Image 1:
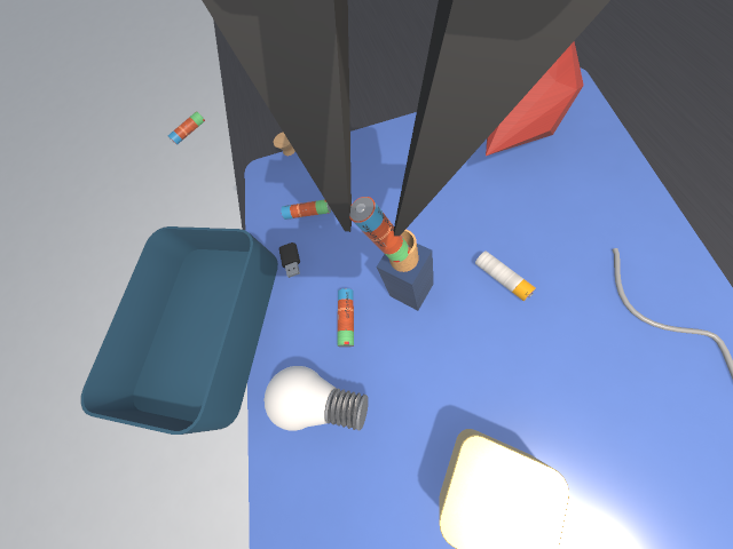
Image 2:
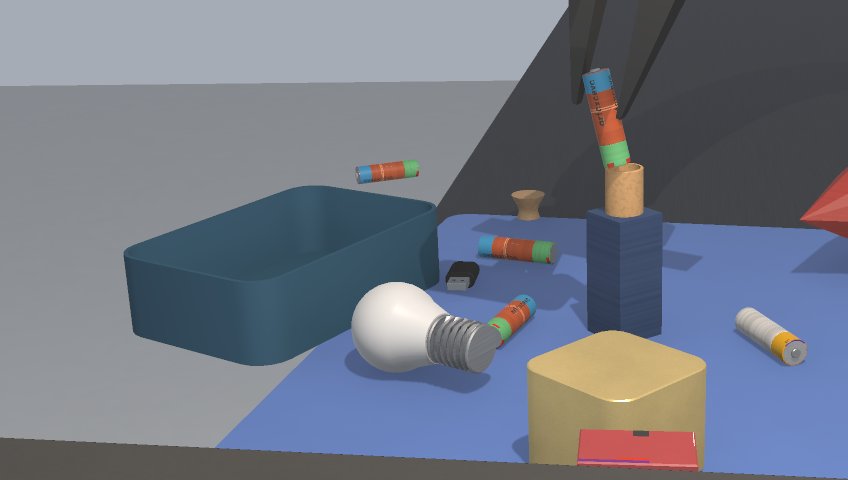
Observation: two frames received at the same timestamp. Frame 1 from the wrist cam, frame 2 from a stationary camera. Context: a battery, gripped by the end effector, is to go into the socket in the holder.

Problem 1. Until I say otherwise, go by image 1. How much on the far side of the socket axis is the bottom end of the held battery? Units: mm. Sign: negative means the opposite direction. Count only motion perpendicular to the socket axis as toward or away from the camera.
-7.6
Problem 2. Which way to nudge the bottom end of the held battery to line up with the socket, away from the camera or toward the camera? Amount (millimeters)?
away, 7.6 mm
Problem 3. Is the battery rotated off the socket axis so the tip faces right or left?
right
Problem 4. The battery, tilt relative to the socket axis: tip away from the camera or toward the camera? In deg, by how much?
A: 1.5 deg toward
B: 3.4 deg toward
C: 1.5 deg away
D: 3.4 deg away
B
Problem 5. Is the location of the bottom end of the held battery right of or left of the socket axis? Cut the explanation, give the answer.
left
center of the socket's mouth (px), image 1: (400, 242)
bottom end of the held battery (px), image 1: (398, 251)
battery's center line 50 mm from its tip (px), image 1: (361, 208)
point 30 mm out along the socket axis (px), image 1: (393, 217)
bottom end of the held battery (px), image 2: (617, 164)
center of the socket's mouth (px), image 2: (624, 167)
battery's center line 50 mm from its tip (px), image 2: (595, 71)
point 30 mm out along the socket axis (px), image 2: (624, 111)
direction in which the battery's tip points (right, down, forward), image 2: [0.26, 0.95, 0.17]
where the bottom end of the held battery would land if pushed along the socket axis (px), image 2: (617, 170)
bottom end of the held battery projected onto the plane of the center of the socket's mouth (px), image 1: (399, 253)
